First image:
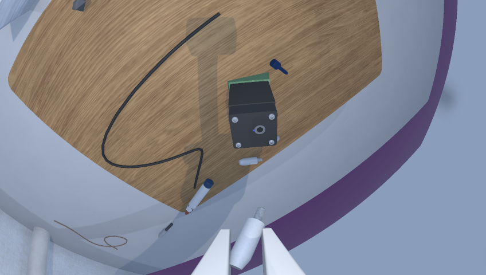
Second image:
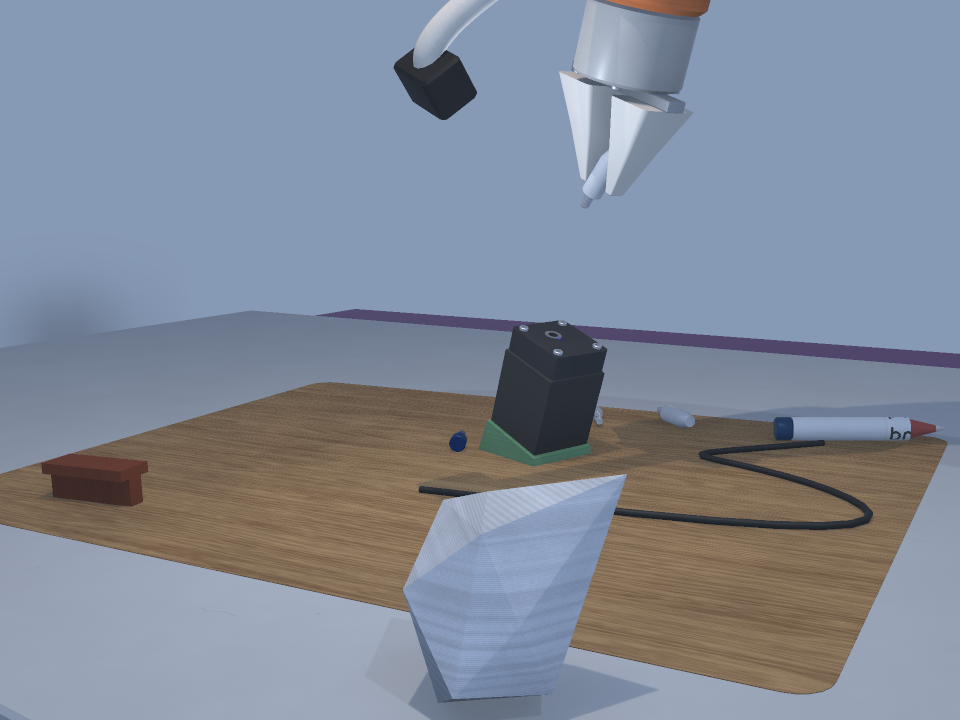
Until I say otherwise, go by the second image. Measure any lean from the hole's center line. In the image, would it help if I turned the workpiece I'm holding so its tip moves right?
Yes

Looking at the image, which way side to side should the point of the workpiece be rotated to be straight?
Right

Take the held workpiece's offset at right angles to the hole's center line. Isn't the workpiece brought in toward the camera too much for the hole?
Yes

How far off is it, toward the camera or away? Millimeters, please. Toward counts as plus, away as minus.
+7.4 mm

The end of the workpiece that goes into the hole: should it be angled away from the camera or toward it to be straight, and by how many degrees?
Toward the camera, 19°

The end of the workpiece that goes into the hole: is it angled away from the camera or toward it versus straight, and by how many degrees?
Away from the camera, 19°
